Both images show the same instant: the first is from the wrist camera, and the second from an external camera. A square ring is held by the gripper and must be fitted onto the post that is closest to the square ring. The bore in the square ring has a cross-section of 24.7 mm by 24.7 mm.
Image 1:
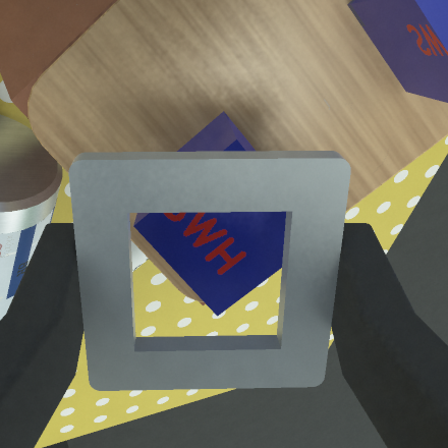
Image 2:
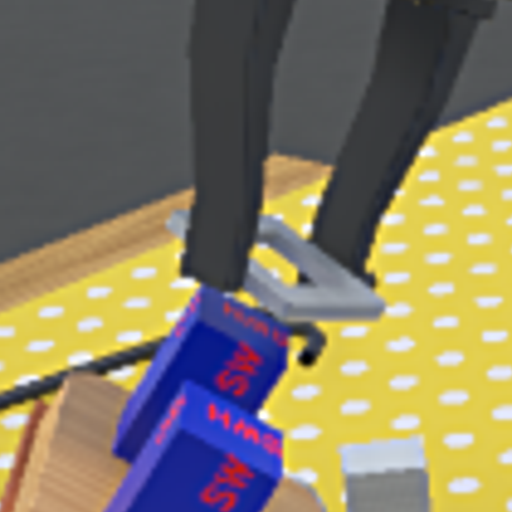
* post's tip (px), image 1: (226, 233)
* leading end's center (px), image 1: (207, 272)
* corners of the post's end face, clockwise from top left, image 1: (133, 226), (236, 139), (318, 240), (217, 316)
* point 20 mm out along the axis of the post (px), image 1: (234, 274)
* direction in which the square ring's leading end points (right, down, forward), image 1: [-0.03, -0.45, 0.89]
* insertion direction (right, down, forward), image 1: [-0.01, -0.38, 0.92]
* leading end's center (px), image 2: (273, 273)
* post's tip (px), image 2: (244, 323)
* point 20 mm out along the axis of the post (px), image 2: (288, 254)
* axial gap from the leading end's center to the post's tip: 13 mm
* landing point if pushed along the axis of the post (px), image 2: (247, 316)
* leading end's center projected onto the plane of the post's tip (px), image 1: (205, 247)

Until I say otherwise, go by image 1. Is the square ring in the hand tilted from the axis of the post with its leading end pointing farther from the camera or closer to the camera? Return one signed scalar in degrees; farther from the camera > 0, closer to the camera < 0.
-4

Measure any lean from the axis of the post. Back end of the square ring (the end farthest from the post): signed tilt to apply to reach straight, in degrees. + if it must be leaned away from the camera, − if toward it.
-4°

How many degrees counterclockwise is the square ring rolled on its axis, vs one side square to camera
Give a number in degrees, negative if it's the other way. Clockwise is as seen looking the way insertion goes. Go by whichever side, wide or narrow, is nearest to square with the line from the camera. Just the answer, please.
-7

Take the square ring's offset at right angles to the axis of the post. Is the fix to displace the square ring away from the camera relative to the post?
No

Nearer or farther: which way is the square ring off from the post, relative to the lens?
Farther
